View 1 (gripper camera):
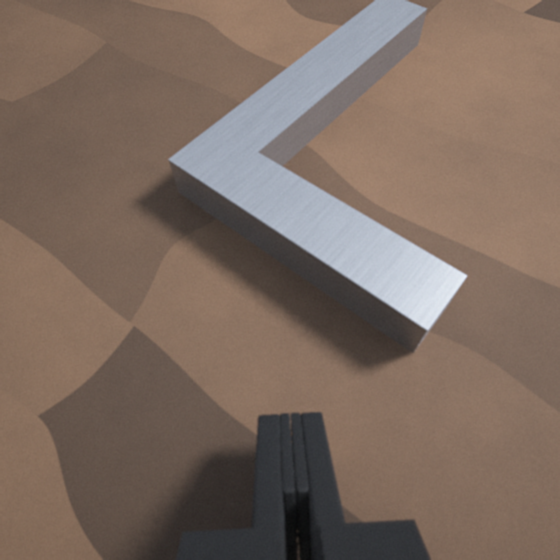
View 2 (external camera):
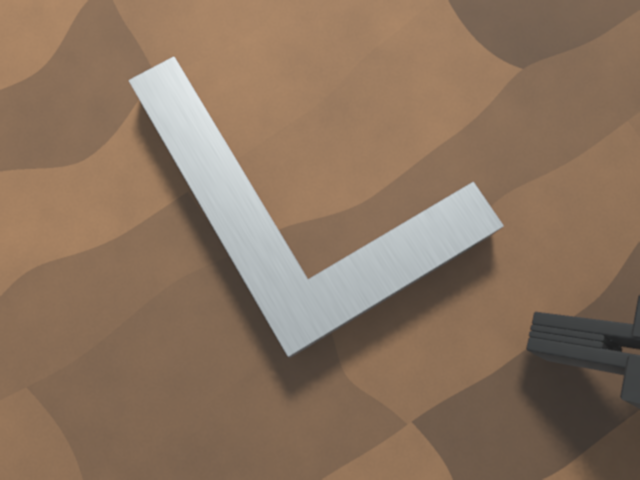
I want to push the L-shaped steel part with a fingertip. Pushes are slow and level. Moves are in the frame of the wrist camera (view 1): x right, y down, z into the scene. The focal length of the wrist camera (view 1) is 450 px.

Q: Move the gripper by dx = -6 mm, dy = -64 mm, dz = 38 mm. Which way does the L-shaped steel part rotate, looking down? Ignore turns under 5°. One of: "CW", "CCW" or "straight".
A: straight

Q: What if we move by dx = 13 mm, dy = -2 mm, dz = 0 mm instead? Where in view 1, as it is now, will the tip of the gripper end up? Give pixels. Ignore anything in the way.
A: (341, 436)
